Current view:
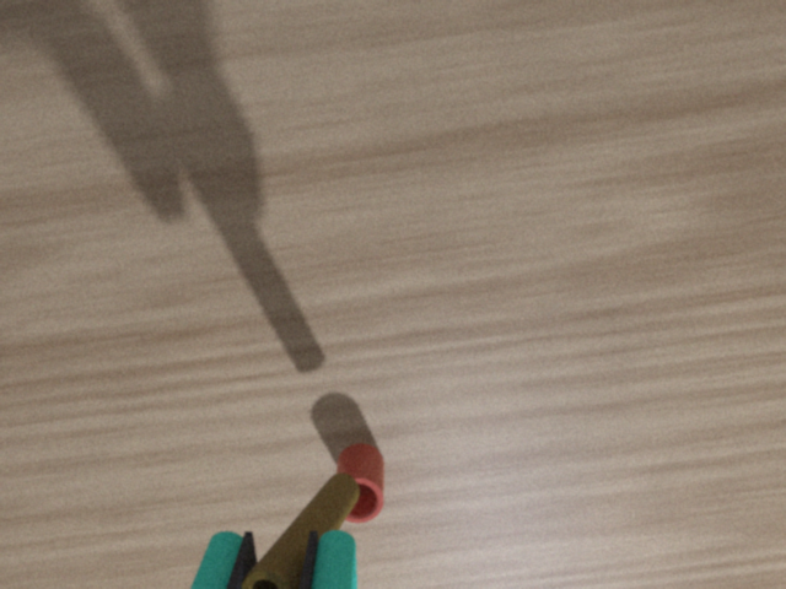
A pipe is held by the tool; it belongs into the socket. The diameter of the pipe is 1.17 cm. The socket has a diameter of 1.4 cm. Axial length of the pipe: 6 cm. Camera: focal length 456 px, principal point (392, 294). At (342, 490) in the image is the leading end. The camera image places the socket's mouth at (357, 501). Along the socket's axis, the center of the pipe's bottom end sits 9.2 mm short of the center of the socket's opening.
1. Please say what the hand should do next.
Swing the pipe's tail end 12° right and 16° to the far side, pivoting on its leading end. Move the pipe 6 mm right and 11 mm to the far side. Then slide it straight in.
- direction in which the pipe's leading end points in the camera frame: [0.16, 0.05, 0.99]
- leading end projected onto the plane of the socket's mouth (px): (344, 473)
